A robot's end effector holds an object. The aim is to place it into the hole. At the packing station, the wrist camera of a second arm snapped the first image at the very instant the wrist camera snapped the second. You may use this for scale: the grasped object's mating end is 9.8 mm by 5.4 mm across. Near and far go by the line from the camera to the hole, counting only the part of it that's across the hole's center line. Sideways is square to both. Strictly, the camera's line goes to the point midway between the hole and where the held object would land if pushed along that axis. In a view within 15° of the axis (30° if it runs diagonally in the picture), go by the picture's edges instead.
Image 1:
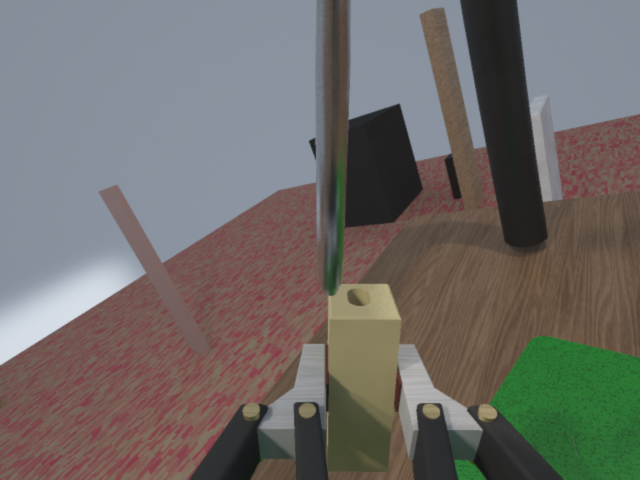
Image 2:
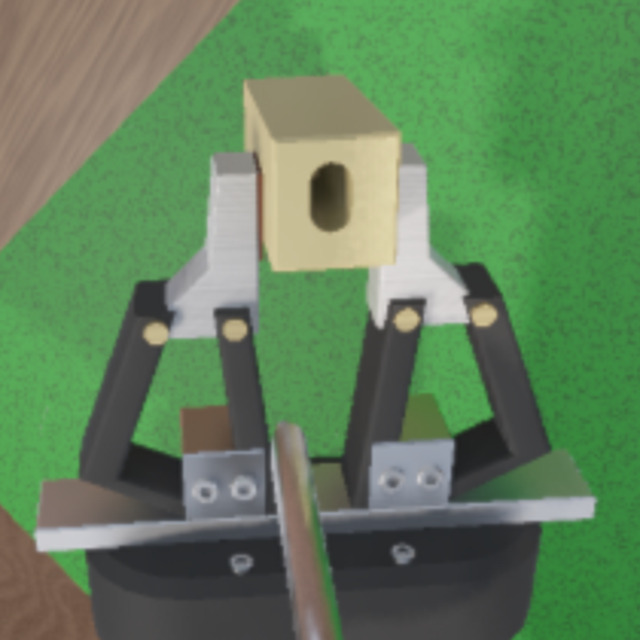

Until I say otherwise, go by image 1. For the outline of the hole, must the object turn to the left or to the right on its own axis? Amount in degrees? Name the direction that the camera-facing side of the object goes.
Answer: 2 deg right
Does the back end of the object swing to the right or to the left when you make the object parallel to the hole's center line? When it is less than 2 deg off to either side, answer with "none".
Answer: none
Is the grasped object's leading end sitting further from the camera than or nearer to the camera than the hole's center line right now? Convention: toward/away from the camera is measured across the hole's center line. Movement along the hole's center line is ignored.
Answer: nearer
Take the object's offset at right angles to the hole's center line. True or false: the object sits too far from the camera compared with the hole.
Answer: False
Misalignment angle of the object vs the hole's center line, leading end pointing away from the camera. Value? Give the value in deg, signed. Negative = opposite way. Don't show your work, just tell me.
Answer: 12
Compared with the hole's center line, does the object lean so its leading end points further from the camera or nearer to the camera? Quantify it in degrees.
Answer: 12 deg further
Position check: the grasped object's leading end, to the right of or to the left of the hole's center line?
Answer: left
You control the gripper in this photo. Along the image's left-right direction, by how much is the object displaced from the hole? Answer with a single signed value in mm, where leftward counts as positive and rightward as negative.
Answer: +7.6 mm
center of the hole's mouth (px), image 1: [358, 296]
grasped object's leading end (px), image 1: [329, 287]
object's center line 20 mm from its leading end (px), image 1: [331, 206]
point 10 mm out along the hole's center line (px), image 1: [359, 268]
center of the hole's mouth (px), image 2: [331, 197]
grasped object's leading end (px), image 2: [285, 434]
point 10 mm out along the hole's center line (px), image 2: [340, 213]
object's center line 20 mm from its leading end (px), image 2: [299, 517]
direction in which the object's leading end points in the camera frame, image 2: [-0.05, -0.63, 0.77]
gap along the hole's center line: 20.4 mm
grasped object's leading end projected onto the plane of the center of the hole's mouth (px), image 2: [273, 384]
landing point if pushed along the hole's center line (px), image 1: [329, 363]
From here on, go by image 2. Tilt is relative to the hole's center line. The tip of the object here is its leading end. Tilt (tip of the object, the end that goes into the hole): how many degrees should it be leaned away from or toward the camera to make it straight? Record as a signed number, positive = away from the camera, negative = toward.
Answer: 12°
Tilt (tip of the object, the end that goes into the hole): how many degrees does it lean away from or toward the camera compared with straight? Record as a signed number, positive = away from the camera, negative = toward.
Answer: -12°
